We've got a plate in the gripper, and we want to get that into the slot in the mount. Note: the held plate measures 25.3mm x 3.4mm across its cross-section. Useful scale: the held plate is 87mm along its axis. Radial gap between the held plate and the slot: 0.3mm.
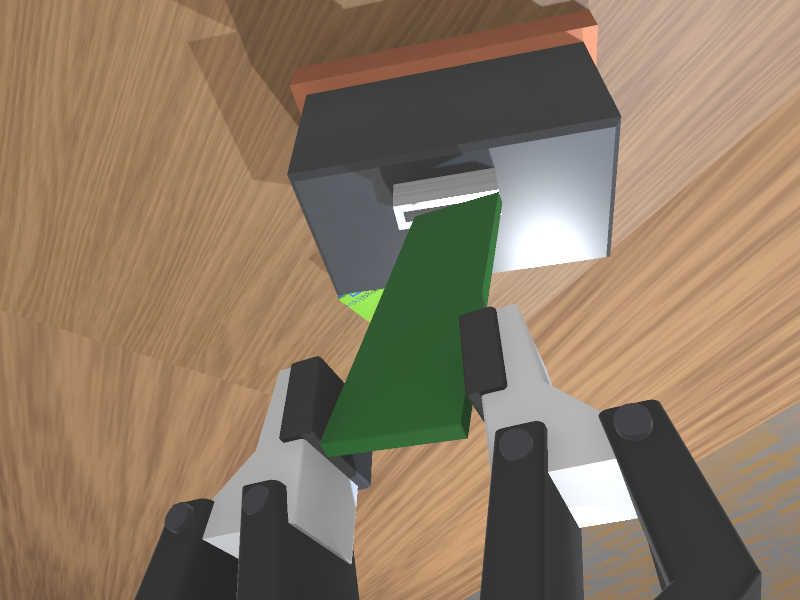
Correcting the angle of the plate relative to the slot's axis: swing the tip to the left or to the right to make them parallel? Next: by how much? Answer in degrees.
Left, 10°
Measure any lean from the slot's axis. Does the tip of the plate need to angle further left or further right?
Further left
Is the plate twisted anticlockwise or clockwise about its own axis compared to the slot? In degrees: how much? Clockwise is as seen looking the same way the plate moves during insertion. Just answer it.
Anticlockwise, 13°
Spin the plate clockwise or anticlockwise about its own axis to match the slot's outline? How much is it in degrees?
Clockwise, 13°
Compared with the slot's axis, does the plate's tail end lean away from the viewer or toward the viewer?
Toward
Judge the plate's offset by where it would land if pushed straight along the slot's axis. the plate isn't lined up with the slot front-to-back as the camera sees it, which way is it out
forward, toward the camera
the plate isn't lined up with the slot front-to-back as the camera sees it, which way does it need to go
back, away from the camera
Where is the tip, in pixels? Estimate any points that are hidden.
[457, 209]
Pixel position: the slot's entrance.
[447, 210]
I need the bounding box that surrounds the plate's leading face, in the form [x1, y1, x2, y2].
[414, 191, 502, 226]
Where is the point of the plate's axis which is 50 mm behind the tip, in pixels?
[428, 309]
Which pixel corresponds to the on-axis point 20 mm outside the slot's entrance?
[451, 256]
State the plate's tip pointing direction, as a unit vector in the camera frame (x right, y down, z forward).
[0.19, -0.56, 0.81]
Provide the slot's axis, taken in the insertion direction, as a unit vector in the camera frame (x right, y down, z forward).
[0.00, -0.73, 0.69]
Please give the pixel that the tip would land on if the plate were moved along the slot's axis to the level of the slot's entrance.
[456, 198]
